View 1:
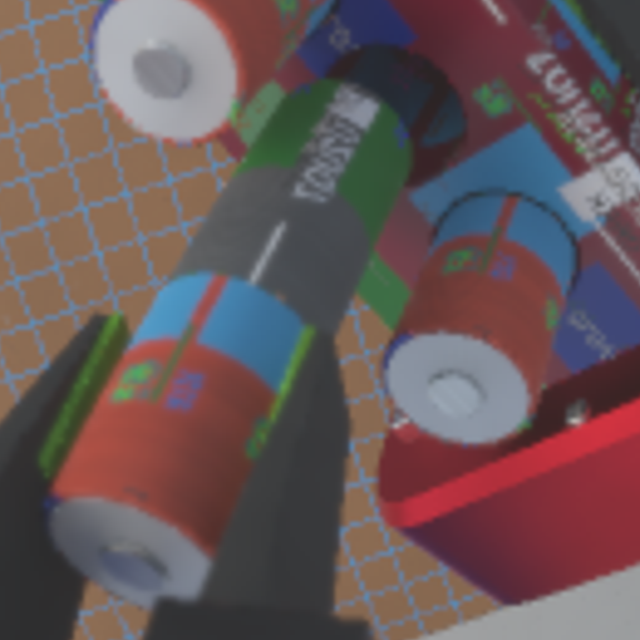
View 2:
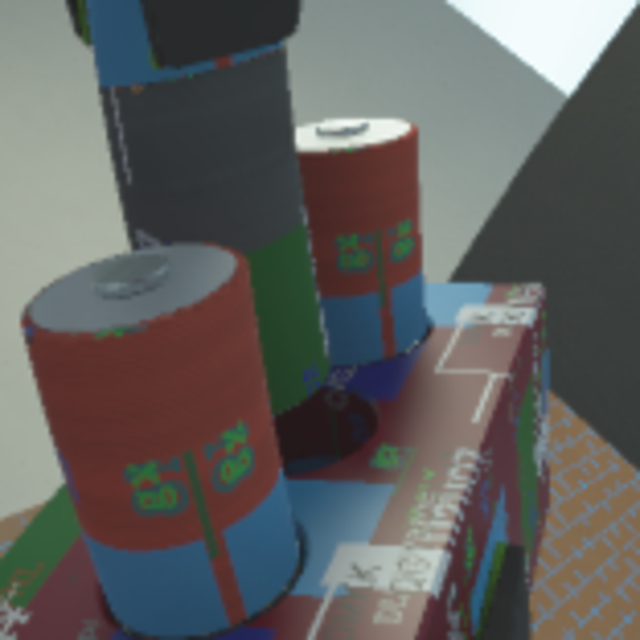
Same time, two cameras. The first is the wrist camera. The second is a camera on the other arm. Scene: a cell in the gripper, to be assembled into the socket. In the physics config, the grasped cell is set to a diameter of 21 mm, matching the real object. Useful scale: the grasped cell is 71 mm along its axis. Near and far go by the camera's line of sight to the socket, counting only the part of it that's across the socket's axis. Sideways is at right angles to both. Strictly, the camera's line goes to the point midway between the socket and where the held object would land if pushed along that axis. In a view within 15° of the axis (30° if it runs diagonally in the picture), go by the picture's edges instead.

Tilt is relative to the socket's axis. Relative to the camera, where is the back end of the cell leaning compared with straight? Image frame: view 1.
Away from the camera

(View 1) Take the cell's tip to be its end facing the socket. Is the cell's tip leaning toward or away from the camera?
It's leaning toward the camera.

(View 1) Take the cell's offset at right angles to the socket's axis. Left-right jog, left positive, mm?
-3.7 mm

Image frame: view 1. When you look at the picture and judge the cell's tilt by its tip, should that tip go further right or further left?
The tip should go further right.

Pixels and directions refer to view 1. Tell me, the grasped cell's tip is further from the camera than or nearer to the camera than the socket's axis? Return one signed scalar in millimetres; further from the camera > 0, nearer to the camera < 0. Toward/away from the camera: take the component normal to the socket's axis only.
4.5

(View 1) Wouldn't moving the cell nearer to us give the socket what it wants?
Yes
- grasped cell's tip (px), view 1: (341, 143)
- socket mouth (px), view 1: (388, 117)
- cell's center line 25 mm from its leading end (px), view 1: (278, 259)
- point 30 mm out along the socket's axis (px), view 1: (313, 240)
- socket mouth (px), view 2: (290, 425)
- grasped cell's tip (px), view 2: (251, 381)
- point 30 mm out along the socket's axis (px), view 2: (258, 187)
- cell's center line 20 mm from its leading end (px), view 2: (218, 230)
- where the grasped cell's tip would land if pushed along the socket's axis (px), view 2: (257, 416)
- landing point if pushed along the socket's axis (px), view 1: (353, 125)

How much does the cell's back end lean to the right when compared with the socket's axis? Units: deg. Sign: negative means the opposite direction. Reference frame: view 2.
-3

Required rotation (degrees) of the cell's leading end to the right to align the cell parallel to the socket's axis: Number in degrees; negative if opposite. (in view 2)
-3
